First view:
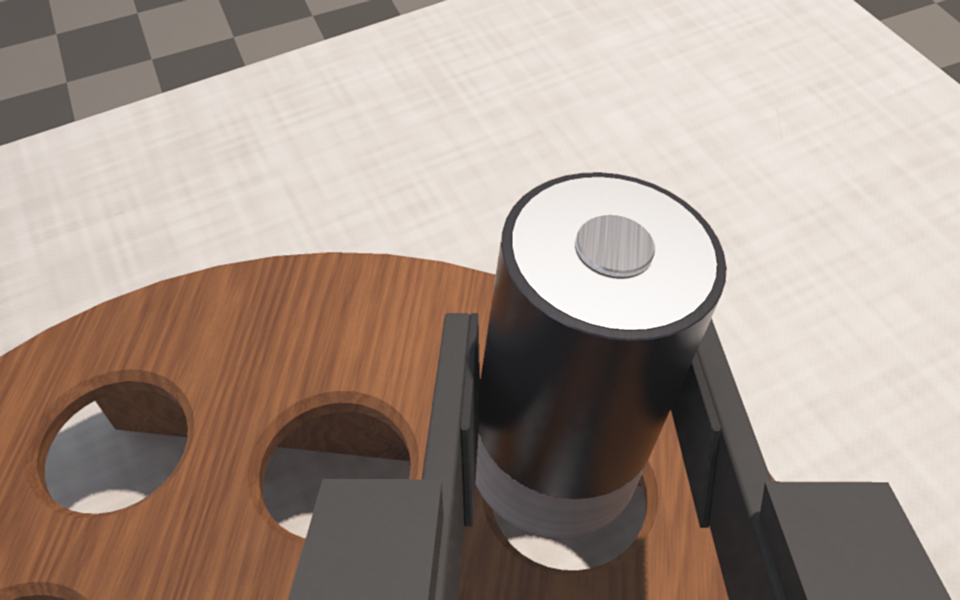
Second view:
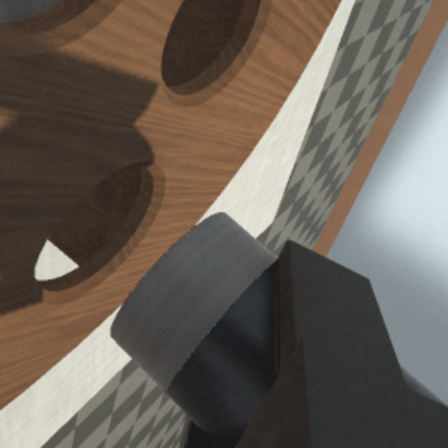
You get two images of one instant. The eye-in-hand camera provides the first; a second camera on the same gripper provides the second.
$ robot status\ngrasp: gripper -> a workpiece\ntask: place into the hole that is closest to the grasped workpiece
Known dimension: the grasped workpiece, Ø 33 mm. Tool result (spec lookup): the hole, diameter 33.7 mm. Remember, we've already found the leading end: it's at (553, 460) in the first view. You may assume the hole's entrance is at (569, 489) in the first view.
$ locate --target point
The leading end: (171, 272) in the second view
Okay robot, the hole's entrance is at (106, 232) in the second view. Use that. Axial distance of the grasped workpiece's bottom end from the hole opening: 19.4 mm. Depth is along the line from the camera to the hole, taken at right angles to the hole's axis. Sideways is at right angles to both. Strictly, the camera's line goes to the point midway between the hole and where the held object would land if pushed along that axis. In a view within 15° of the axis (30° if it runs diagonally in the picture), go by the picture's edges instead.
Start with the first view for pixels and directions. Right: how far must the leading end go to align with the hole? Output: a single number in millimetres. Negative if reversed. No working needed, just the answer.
3.7
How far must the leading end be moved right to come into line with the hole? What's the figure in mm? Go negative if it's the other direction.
3.7
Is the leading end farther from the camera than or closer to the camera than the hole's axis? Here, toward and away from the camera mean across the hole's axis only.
Closer
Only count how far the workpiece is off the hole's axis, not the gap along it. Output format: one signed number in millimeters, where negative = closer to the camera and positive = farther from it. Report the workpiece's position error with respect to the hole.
-3.3
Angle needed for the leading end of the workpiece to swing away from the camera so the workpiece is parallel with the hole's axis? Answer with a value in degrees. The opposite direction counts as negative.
3.5
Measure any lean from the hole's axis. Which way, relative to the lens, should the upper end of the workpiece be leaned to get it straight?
Toward the lens
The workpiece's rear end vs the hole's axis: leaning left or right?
Right
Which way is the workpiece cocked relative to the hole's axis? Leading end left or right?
Left
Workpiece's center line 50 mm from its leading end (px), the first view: (600, 296)
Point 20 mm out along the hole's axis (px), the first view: (573, 445)
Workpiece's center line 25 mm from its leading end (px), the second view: (262, 358)
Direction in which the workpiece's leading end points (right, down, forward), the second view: [-0.76, -0.60, 0.24]
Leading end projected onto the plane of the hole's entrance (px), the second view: (105, 220)
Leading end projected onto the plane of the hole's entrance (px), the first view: (550, 502)
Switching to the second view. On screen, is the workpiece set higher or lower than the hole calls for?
higher
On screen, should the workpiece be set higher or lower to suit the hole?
lower
